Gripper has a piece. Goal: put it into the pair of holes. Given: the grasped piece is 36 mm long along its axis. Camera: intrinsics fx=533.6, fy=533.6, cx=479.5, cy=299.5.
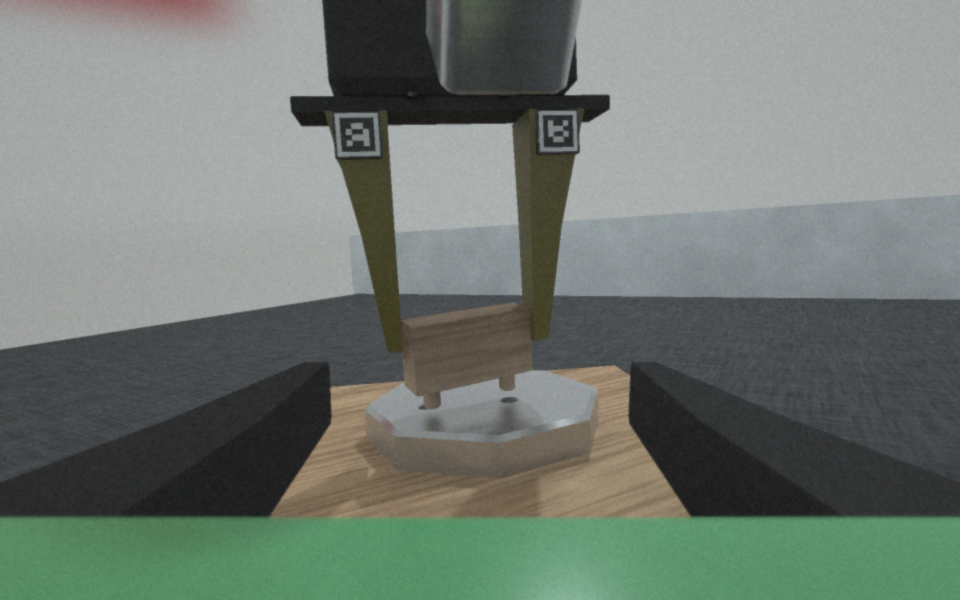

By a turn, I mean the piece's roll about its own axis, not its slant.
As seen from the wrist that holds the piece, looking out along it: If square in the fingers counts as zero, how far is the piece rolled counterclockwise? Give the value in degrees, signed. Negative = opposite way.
16
